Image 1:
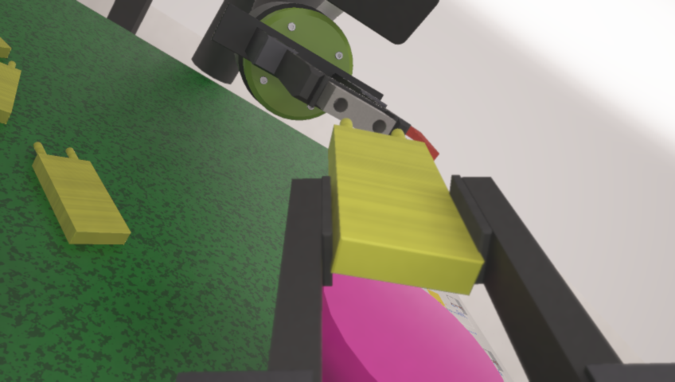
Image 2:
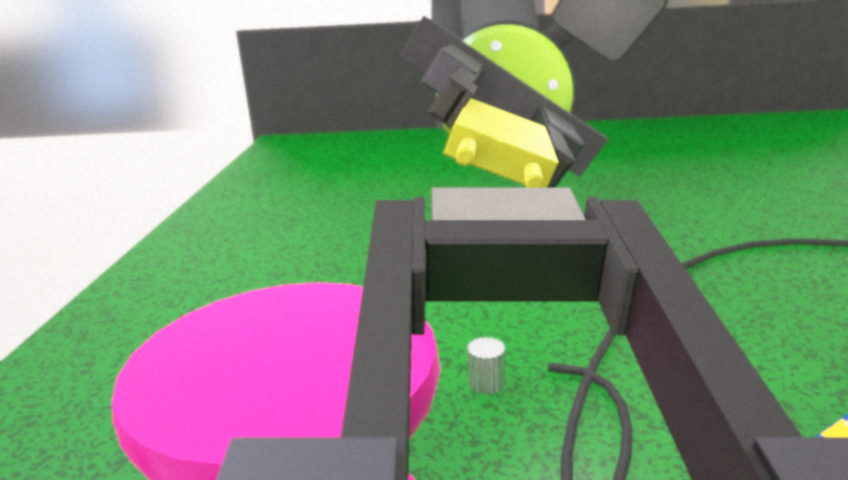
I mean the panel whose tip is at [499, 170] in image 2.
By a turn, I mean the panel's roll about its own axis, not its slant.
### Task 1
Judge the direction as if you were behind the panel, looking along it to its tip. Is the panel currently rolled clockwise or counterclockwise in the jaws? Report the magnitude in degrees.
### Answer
13 deg clockwise
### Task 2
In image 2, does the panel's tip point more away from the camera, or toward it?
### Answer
Toward
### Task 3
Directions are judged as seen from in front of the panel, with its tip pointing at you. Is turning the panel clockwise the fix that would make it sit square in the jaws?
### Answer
Yes
